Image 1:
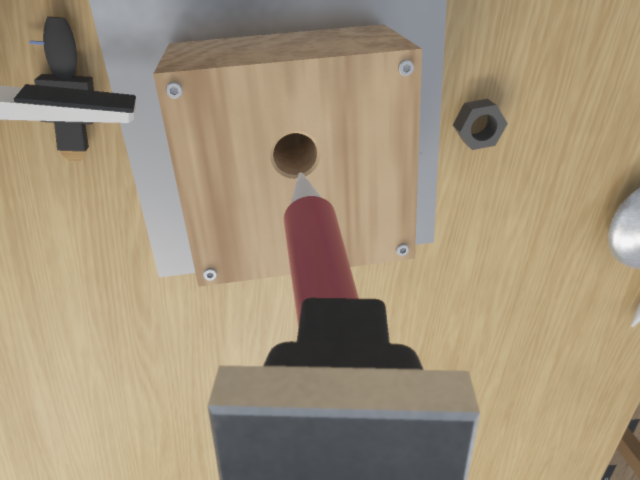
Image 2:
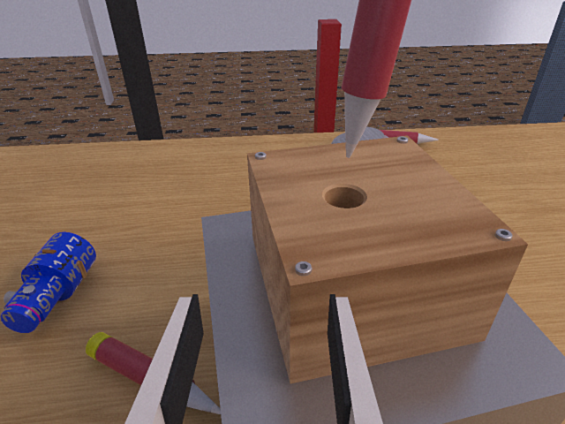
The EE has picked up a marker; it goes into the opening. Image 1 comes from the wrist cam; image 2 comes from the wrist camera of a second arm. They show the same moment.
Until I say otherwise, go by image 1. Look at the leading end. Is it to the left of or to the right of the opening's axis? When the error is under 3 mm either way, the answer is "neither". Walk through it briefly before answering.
Leading end at (300, 174), opening at (295, 155)
Gap along the axis ≈ 17.0 mm
Pushed straight in, it lands at (295, 155)
Its miss has a component of 0.2 px left
Scale that way ≈ 2.86 px/mm
Offset = 0.2 / 2.86 = 0.1 mm
=> neither

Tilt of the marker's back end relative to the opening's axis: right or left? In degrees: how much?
left, 2°

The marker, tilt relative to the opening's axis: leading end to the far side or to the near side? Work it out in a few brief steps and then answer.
If it were straight, the marker would be seen about 24° from end-on
It's seen about 31° from end-on
Its back end leans 31 - 24 = 7° to the far side, so its leading end points to the near side
=> near side

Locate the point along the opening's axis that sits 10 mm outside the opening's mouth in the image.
(298, 166)

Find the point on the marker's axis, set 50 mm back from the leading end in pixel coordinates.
(321, 275)

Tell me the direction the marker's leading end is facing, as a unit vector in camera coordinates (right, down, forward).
[-0.13, -0.60, 0.79]

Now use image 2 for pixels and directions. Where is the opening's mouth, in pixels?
(344, 195)

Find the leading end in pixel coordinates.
(348, 156)

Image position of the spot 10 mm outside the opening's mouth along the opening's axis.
(346, 173)

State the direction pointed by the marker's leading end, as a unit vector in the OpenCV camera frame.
[-0.12, 0.82, 0.56]

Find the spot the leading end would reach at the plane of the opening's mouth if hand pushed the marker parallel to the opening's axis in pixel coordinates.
(344, 195)

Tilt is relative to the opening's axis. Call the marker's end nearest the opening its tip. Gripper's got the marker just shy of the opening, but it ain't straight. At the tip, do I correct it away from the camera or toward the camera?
Away

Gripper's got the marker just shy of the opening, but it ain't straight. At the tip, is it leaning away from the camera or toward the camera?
Toward
